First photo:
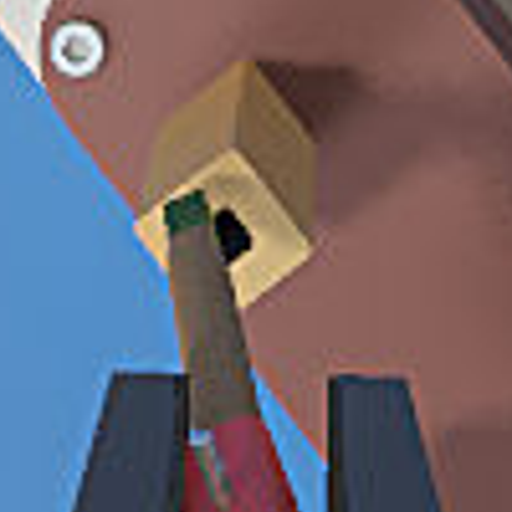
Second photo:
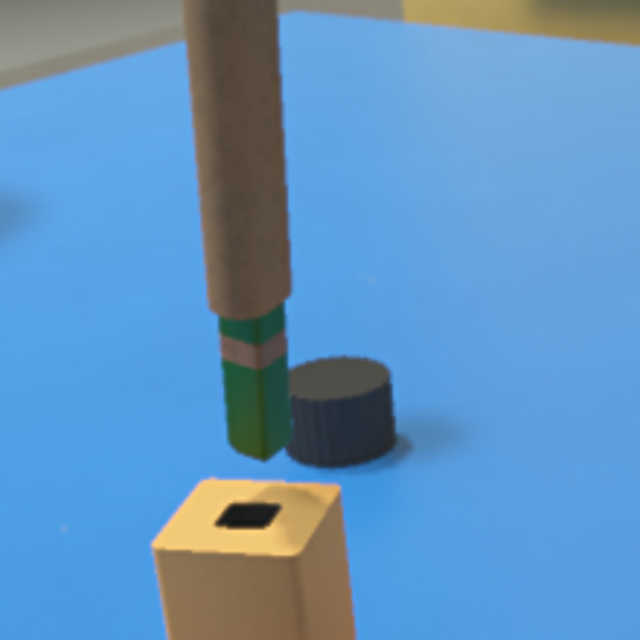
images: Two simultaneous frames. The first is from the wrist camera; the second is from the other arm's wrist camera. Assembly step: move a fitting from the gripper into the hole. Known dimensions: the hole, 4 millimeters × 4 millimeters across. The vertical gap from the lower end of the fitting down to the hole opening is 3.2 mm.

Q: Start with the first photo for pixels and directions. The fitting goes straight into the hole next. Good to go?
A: Not yet. Tilt the fitting's back end 8° to the left, pivoting on its tip. Roll it 17° anticlockwise, as seen from its back end. Move the fitting 3.1 mm to the right and 2.7 mm away from the viewer. Then guide it straight in.
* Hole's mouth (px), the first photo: (222, 238)
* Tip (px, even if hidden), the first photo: (188, 212)
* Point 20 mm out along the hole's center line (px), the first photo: (207, 340)
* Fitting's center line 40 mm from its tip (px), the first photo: (231, 447)
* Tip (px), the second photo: (260, 448)
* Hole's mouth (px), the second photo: (248, 515)
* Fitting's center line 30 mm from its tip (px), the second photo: (231, 26)
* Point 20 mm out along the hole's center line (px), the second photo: (209, 237)
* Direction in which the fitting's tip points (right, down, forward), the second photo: [0.01, 0.82, 0.58]
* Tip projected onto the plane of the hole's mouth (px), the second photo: (266, 489)
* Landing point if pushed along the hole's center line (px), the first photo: (191, 198)

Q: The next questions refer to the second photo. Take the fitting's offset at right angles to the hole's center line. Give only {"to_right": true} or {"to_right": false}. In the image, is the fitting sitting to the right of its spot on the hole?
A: {"to_right": true}

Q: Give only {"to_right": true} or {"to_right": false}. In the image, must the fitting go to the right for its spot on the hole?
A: {"to_right": false}
